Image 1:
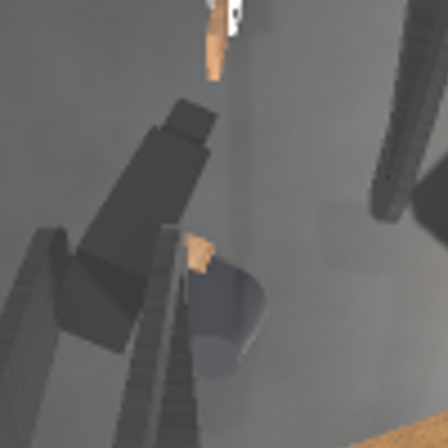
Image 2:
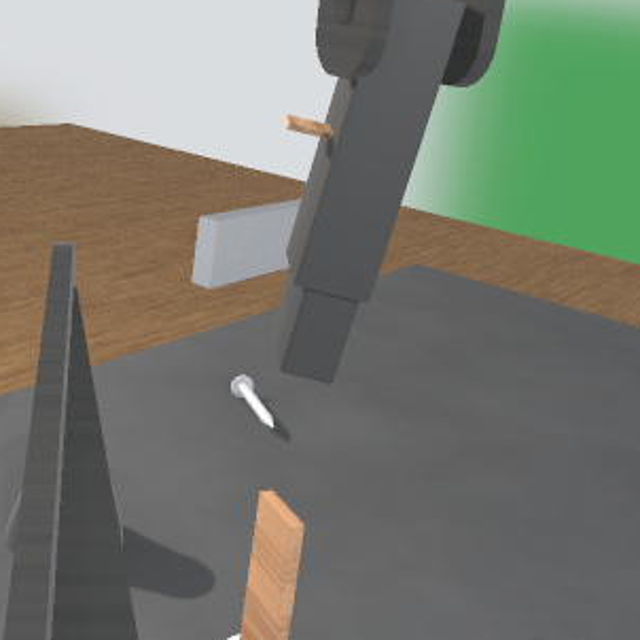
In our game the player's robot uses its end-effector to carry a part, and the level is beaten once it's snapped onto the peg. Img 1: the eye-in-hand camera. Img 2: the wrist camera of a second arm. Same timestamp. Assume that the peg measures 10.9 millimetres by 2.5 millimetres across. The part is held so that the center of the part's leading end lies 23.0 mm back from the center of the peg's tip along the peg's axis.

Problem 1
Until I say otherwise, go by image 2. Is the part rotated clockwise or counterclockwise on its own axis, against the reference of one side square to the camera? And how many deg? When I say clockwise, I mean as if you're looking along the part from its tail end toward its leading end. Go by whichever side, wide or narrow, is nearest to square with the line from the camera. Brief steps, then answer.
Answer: Across its leading end, its midline runs from (275, 348) to (326, 360)
Square to the camera, that would run from (275, 345) to (326, 363)
So it's rolled about 13° counterclockwise
So: counterclockwise, 13°

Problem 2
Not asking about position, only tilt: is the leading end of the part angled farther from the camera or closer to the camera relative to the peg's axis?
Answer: farther

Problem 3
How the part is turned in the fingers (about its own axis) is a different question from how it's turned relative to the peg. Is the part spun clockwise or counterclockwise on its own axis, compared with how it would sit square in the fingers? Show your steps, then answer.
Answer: Across its leading end, its midline runs from (275, 348) to (326, 360)
Square in the fingers, that would run from (278, 353) to (322, 355)
So it's rolled about 23° clockwise
So: clockwise

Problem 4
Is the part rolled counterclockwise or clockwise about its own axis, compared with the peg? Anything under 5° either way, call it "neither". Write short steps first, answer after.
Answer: Across its leading end, its midline runs from (275, 348) to (326, 360)
Matched to the peg, that would run from (278, 353) to (323, 355)
So it's rolled about 22° clockwise
So: clockwise

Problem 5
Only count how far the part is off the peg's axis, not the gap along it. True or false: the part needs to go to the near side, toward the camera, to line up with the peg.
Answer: True

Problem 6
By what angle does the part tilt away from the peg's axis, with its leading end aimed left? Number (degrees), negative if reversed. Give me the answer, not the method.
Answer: 9
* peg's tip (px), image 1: (212, 58)
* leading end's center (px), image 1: (184, 141)
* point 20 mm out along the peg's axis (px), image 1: (203, 103)
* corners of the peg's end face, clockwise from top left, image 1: (205, 35), (217, 35), (219, 81), (207, 81)
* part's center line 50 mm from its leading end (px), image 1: (118, 265)
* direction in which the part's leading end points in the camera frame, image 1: [0.09, -0.38, 0.92]
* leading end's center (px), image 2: (300, 354)
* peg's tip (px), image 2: (281, 508)
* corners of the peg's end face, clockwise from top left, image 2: (259, 491), (272, 490), (305, 525), (291, 527)
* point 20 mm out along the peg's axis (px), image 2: (298, 390)
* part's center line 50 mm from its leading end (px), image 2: (393, 60)
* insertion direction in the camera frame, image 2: [-0.10, 0.98, 0.17]
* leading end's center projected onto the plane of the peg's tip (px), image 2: (282, 484)
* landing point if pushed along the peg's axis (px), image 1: (195, 87)

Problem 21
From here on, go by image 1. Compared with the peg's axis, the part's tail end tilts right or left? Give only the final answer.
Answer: left
